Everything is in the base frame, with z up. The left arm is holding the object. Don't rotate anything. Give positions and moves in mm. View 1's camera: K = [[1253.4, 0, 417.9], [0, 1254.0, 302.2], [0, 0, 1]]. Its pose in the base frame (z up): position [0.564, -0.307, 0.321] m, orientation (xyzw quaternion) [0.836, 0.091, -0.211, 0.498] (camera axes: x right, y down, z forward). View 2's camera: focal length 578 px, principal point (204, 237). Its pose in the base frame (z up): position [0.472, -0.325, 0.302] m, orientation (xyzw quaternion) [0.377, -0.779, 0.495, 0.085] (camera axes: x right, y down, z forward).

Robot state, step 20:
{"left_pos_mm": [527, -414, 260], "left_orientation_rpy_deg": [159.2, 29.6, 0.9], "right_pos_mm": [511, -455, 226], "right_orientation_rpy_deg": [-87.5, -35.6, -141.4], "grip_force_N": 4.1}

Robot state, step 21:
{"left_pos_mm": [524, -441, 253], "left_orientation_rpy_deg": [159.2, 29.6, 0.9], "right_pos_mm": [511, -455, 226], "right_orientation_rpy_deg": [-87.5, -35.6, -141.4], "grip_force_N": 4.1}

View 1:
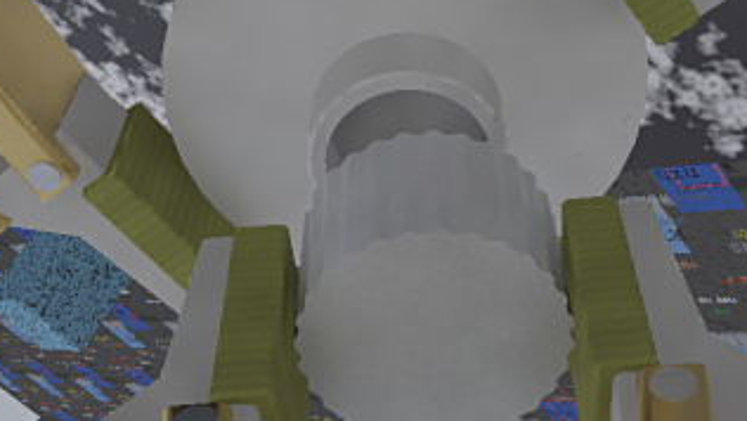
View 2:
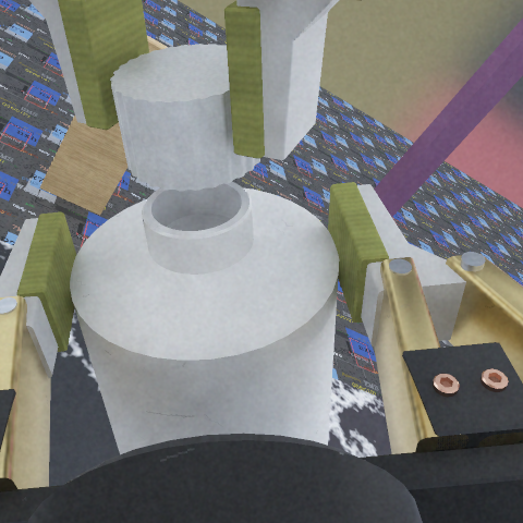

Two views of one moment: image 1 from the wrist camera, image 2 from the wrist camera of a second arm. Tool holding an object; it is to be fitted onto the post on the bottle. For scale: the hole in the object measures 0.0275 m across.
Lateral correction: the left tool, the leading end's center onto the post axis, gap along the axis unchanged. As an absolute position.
[521, -436, 252]
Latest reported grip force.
4.1 N
